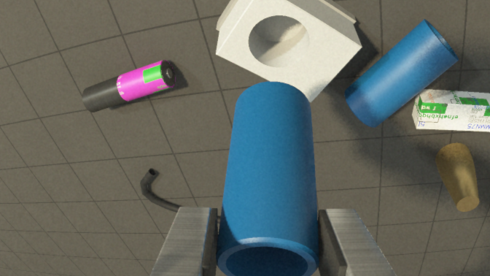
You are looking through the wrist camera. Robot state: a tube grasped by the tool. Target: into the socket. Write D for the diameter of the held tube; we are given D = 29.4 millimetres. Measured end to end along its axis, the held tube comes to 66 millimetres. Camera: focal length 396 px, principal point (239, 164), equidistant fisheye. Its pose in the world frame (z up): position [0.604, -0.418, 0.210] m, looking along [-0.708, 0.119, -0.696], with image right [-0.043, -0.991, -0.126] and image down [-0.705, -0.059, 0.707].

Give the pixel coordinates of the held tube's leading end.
(272, 111)
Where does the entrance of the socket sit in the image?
(279, 42)
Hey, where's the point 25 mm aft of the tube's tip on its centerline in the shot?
(271, 159)
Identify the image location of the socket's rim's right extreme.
(309, 41)
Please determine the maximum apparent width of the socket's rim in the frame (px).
61
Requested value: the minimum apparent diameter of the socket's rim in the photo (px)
52
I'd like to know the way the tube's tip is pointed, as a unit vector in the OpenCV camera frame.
[0.08, -0.75, 0.66]
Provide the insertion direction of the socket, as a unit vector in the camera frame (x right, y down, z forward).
[0.04, -0.75, 0.66]
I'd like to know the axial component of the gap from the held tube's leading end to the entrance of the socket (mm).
50
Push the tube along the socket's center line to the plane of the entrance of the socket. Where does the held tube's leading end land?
(270, 45)
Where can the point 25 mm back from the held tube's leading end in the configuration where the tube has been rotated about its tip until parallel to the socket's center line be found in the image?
(274, 159)
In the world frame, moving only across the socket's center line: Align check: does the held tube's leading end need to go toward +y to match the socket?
No
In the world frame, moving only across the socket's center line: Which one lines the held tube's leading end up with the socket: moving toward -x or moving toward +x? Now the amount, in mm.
2 mm +x
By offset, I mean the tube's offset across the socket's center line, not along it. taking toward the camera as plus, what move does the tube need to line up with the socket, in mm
+1 mm
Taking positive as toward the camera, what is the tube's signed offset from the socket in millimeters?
-1 mm
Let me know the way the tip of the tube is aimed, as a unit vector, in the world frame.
[0.05, 0.04, -1.00]
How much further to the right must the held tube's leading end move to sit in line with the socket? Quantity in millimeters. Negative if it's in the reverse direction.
4
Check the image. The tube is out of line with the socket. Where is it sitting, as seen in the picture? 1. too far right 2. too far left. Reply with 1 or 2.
2
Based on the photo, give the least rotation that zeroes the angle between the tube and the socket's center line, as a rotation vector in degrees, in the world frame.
[2, 0, 0]
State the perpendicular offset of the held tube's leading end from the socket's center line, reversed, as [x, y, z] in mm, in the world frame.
[1.6, -4.1, -0.3]
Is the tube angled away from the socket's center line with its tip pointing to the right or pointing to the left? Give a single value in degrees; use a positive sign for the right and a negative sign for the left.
2
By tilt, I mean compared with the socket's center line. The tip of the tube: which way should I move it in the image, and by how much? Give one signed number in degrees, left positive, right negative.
2°
